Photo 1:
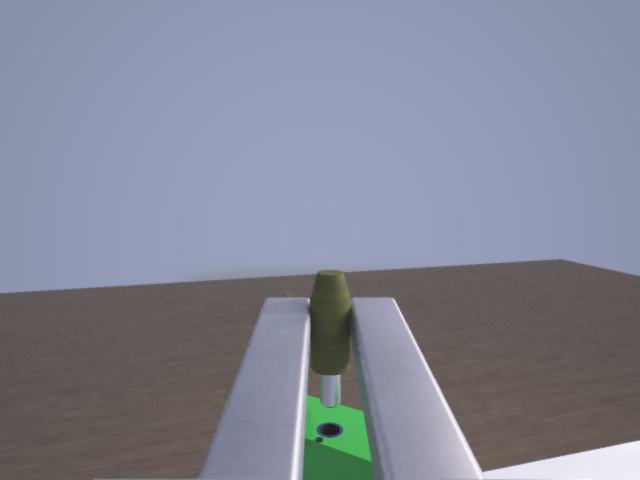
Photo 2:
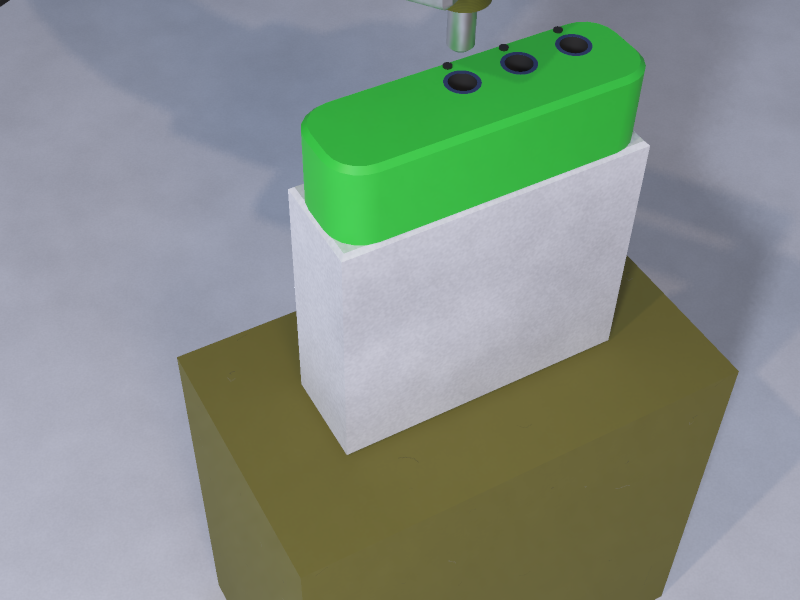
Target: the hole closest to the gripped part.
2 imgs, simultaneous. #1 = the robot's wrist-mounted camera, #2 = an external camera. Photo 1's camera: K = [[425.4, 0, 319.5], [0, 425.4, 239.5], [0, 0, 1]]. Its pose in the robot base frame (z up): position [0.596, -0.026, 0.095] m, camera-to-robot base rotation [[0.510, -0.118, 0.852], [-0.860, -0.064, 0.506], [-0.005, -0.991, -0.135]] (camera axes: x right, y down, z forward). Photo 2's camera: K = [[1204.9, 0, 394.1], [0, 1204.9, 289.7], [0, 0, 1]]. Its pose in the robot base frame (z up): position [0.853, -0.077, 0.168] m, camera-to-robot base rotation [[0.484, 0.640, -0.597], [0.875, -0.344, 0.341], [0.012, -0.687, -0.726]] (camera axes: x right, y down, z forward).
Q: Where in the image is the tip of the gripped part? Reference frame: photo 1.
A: (330, 404)
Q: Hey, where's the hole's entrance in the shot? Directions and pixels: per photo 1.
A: (329, 429)
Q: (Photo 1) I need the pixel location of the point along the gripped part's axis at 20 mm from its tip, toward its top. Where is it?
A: (330, 335)
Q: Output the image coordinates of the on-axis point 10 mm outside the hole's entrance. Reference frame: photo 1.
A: (329, 396)
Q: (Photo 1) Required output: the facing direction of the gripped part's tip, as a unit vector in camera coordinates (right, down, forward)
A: [0.01, 0.99, 0.13]
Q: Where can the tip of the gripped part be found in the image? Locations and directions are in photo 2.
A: (460, 46)
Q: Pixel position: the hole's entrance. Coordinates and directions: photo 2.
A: (462, 82)
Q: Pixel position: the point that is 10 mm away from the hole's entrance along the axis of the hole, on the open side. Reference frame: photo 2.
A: (465, 39)
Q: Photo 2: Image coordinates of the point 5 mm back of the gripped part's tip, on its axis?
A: (461, 24)
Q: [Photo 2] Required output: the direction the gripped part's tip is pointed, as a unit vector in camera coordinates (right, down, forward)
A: [-0.01, 0.69, 0.73]
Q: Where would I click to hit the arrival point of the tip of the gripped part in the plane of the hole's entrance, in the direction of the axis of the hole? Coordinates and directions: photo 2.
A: (458, 81)
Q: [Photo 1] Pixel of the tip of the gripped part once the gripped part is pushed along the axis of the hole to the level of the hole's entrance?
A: (330, 431)
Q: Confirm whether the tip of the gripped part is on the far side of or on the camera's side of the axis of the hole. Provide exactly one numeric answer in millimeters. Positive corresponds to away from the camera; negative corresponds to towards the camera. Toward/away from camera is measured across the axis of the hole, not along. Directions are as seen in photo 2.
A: 0.2
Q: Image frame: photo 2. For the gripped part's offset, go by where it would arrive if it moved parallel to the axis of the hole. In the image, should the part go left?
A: No
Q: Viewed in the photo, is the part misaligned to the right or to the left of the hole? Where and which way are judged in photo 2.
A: Left
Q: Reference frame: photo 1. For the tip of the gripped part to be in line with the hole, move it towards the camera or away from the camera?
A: away
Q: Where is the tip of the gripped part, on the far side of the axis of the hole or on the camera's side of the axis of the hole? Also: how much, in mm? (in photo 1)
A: 0.9 mm to the camera's side
